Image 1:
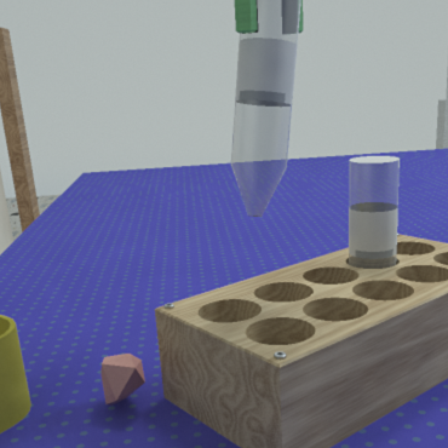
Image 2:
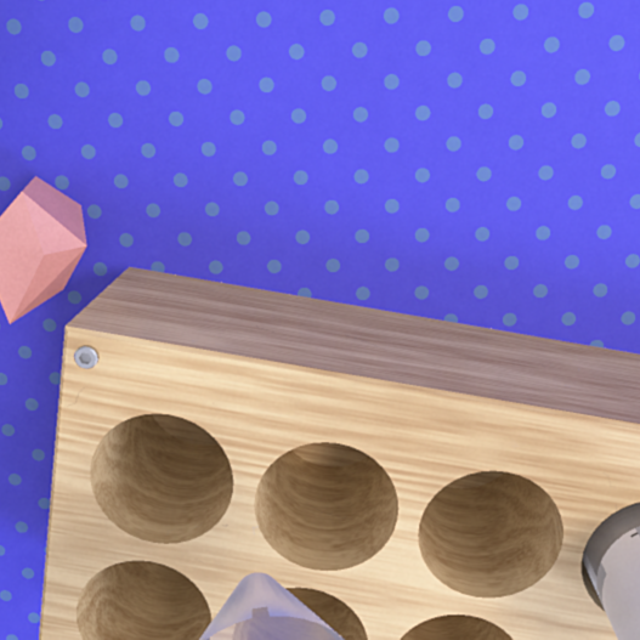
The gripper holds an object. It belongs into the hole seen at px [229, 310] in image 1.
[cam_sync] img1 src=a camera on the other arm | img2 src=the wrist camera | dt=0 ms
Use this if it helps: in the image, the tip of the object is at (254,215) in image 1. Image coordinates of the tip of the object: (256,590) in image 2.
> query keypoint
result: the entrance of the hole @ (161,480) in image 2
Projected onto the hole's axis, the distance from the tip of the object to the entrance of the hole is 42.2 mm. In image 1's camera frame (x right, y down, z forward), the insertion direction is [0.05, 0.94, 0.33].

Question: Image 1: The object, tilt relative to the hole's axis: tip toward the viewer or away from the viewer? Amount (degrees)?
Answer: 8 deg toward
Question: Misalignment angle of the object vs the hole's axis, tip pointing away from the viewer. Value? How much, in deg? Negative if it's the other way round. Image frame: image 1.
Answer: -8
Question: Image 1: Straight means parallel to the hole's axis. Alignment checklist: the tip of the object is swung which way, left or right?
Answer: left
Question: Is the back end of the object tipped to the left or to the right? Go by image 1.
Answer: right
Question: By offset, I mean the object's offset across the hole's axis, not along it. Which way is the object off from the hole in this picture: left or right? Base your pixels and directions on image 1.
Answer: right
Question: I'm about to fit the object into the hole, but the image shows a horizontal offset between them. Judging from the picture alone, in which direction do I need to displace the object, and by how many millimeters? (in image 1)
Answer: Left, 15 mm.
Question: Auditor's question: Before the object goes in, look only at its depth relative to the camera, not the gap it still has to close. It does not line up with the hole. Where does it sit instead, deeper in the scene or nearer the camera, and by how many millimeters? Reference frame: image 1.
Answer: Deeper in the scene, 21 mm
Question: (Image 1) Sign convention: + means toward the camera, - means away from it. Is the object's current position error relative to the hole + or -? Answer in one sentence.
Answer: The error is -.
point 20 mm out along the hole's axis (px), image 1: (227,272)
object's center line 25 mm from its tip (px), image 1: (258,165)
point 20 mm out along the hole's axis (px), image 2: (138,529)
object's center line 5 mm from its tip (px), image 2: (259,609)
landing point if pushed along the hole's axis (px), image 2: (279,470)
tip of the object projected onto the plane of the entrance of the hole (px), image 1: (258,294)
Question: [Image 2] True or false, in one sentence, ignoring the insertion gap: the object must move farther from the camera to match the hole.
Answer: True, it must move farther from the camera.
